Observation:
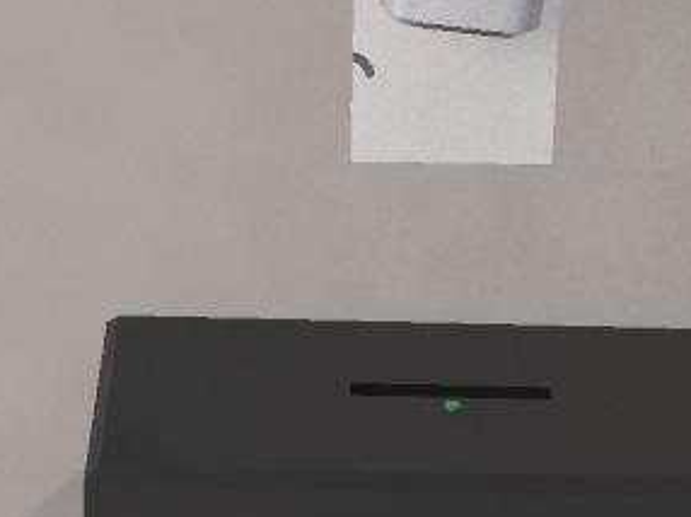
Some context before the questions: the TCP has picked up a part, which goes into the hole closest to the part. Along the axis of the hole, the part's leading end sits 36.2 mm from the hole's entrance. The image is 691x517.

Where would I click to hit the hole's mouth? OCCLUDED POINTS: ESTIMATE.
[451, 391]

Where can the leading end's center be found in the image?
[451, 160]

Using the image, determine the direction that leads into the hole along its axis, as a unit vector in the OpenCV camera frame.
[-0.04, 0.88, 0.47]

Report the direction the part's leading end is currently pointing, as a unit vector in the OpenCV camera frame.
[-0.03, 0.87, 0.50]

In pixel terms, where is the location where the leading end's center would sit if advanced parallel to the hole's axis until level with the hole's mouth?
[439, 433]

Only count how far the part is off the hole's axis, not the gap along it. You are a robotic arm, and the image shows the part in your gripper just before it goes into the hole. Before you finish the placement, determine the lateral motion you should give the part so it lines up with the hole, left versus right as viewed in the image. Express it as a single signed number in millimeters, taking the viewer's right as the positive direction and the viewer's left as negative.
+1.2 mm

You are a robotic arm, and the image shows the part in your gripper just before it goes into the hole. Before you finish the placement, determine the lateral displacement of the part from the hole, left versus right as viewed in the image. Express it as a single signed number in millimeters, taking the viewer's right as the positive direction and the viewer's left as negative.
-1.2 mm

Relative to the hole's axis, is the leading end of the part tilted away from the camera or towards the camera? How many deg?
away, 2°

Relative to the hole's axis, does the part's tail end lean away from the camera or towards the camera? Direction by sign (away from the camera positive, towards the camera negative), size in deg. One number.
-2

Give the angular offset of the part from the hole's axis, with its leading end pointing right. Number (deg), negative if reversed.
0

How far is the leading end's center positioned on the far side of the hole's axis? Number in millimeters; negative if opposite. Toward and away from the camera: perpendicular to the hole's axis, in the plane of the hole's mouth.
-12.7

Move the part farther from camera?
Yes
